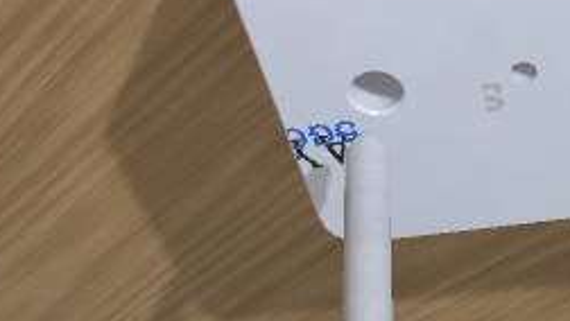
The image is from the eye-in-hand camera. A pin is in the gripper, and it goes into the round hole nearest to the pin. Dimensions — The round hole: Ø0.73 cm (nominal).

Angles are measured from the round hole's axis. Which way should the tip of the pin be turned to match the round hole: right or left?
Right
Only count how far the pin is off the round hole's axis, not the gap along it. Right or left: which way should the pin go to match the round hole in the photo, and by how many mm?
Right, 1 mm
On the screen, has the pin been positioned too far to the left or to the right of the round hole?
It has been positioned too far to the left.
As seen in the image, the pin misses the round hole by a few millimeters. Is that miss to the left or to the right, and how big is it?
To the left, 1 mm
